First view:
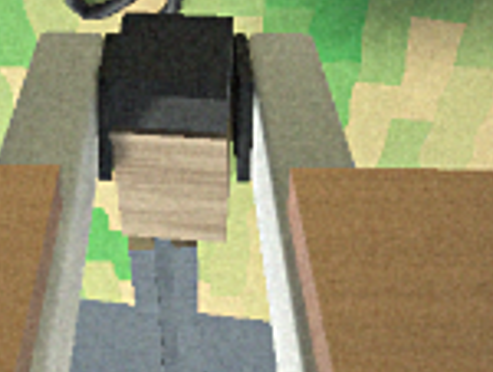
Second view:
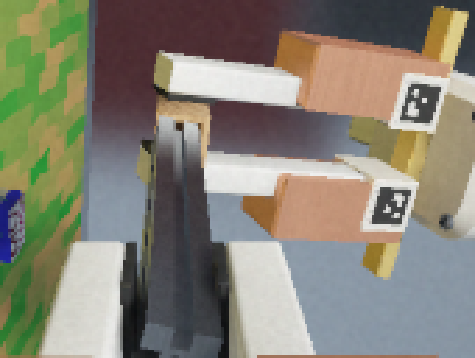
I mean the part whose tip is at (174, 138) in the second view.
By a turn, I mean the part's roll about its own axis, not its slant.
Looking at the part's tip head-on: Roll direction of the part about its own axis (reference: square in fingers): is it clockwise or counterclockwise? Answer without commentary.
counterclockwise

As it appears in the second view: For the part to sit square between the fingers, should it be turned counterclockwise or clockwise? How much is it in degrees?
counterclockwise, 14.5°
